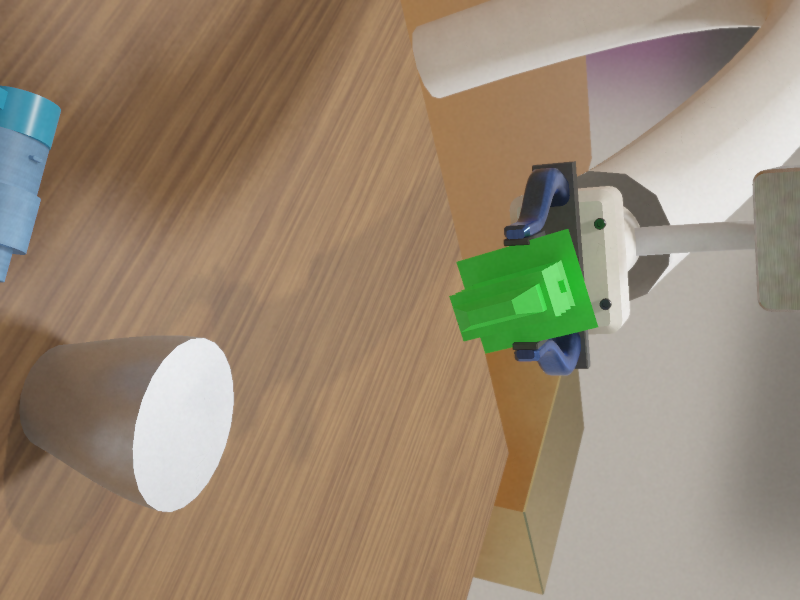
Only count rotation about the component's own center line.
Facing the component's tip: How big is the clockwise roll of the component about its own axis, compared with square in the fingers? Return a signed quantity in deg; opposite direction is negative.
-13
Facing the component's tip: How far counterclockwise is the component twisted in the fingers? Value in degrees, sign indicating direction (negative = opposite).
13
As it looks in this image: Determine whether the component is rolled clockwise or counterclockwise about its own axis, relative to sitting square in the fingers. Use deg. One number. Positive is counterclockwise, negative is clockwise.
13
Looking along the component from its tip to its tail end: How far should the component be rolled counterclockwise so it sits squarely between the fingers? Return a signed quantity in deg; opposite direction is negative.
-13
